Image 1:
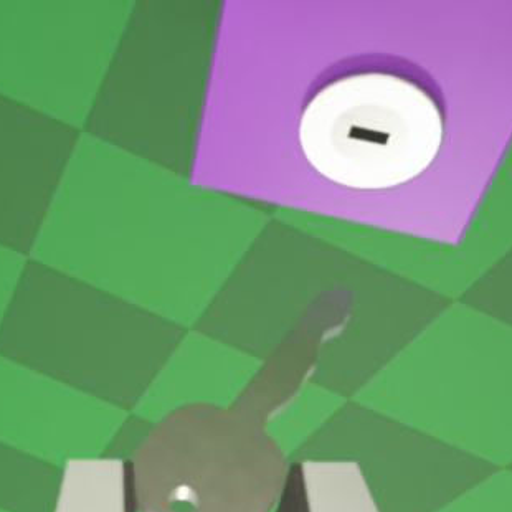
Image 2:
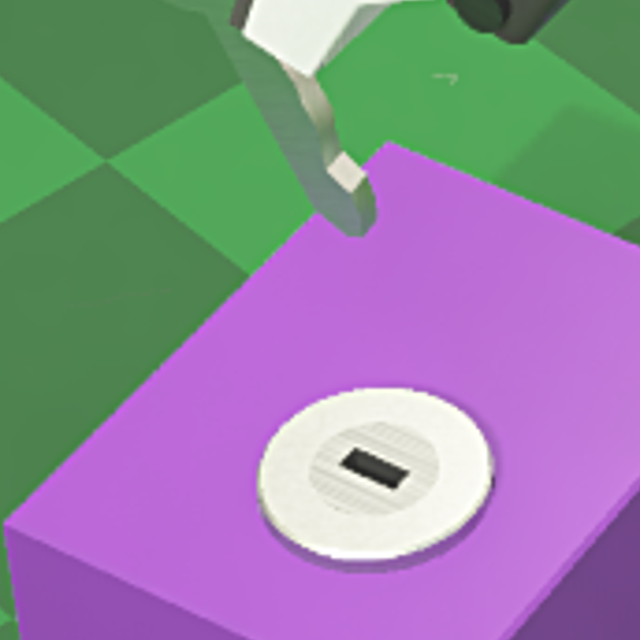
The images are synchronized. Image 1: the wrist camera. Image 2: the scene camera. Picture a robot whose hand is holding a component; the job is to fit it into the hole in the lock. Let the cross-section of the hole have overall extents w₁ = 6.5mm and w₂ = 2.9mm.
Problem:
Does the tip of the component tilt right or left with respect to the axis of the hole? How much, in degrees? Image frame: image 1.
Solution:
Right, 21 degrees
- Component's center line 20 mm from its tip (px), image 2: [271, 62]
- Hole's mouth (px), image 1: [368, 135]

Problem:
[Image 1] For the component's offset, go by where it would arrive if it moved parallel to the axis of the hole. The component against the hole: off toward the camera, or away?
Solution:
away

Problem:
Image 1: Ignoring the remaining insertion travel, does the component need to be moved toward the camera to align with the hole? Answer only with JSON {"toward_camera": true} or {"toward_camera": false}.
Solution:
{"toward_camera": true}
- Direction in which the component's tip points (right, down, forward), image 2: [0.31, 0.78, 0.54]
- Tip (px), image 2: [362, 227]
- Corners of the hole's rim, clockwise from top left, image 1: [351, 123], [391, 132], [386, 146], [346, 137]
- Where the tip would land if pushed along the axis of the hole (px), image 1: [377, 143]
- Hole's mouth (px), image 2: [374, 469]
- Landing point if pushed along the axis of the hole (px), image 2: [383, 483]
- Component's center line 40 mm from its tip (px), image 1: [191, 494]
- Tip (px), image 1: [346, 294]
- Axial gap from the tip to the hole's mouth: 3.37 cm

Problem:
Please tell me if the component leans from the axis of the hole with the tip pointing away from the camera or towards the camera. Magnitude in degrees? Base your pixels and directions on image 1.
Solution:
Towards, 4 degrees

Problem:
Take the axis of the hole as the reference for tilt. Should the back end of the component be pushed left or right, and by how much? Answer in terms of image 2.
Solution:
Right, 20°
